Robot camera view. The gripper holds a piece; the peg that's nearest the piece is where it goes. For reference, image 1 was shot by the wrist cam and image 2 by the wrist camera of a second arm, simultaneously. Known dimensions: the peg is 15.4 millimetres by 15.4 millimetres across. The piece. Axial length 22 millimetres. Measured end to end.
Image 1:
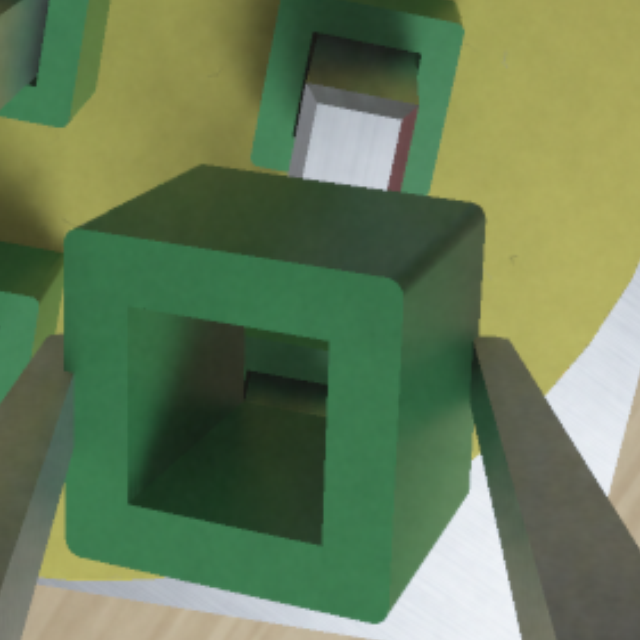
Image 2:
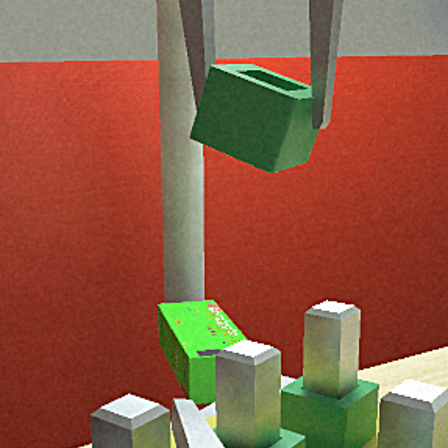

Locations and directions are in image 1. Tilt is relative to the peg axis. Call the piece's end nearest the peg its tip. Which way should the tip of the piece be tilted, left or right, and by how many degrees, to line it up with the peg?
Left, 20 degrees
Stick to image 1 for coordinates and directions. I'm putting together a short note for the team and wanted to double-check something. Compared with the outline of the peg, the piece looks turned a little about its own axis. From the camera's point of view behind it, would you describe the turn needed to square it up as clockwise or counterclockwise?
Clockwise
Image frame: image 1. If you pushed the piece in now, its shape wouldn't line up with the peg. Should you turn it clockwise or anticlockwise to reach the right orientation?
Turn it clockwise.
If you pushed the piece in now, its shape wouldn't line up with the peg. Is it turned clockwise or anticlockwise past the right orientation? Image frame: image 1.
It's turned anticlockwise past it.
